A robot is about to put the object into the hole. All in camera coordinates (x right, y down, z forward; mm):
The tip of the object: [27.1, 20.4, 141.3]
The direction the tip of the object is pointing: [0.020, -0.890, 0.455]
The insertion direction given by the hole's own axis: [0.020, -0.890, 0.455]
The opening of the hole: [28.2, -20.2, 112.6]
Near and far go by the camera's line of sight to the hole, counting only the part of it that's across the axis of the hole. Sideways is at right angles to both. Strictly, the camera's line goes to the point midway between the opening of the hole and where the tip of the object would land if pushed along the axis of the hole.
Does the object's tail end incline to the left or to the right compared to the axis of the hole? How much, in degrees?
0 degrees

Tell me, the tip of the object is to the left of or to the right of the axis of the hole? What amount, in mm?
10.6 mm left

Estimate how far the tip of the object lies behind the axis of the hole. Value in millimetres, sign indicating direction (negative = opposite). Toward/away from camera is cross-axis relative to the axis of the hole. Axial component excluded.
+42.7

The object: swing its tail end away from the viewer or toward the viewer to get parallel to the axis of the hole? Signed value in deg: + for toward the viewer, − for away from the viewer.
0
